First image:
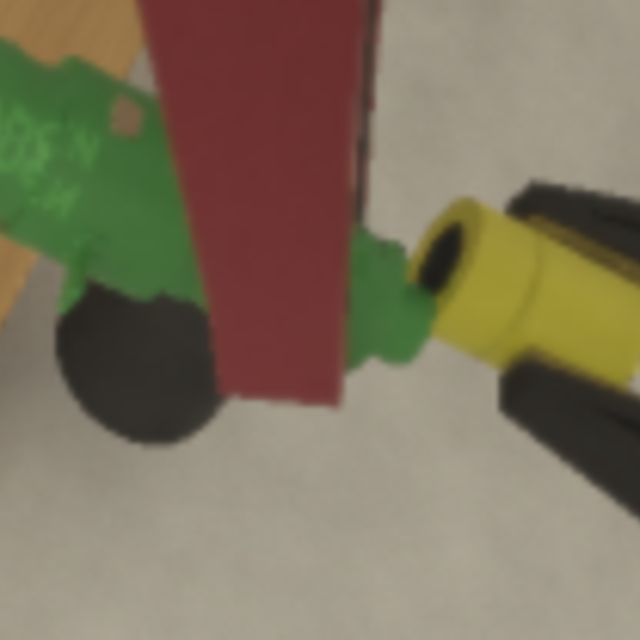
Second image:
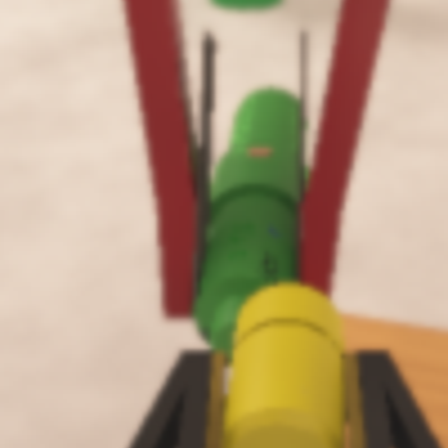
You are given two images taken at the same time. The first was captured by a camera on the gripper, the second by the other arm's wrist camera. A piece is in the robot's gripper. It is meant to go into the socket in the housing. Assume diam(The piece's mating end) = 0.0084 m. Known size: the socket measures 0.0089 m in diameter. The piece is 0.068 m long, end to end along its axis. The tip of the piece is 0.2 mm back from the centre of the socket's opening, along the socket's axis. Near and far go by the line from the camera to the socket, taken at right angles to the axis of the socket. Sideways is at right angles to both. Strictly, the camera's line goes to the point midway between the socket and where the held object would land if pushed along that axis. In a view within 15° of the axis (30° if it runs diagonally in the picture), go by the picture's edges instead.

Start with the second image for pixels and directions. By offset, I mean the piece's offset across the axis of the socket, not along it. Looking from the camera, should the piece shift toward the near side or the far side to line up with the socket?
Near side
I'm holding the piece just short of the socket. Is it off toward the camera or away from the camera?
It's off away from the camera.
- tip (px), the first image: (413, 331)
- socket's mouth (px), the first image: (439, 262)
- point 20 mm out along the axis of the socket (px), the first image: (276, 178)
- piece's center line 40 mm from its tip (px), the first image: (66, 160)
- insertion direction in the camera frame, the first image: [0.84, 0.31, 0.44]
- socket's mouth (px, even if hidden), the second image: (290, 329)
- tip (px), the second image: (240, 346)
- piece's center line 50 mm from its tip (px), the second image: (265, 163)
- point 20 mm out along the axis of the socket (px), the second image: (296, 244)
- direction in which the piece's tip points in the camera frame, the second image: [-0.05, 0.35, -0.94]
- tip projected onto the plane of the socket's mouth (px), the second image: (240, 347)
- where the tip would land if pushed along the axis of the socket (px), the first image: (415, 331)
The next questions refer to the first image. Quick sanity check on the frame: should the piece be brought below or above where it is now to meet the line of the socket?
Above
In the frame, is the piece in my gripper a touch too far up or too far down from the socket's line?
down
